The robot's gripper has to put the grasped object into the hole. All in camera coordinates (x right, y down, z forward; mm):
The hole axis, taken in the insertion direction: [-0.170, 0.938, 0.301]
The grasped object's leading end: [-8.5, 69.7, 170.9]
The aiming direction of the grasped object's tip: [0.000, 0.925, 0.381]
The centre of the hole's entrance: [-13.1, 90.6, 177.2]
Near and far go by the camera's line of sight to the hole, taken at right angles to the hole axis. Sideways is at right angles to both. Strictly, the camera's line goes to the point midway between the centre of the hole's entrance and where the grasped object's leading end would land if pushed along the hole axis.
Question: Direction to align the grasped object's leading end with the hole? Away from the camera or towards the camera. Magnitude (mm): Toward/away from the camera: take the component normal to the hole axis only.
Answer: Towards, 0.5 mm

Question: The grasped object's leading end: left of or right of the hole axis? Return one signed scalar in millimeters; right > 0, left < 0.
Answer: 0.8

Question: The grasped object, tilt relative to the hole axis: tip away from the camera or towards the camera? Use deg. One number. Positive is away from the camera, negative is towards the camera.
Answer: 5

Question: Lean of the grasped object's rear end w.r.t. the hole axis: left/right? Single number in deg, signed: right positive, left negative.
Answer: -9
